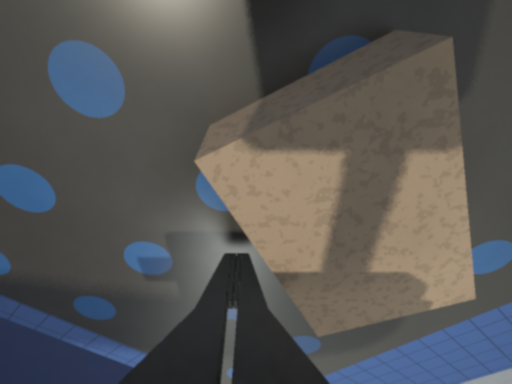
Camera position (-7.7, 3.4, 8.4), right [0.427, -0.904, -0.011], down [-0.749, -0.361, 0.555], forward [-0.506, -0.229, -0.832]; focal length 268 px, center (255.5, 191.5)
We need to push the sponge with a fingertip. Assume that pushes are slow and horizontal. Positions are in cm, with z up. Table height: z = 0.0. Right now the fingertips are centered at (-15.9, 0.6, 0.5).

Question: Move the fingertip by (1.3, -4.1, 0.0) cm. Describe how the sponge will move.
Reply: It slides, and turns counterclockwise by about 25° (seen from above).
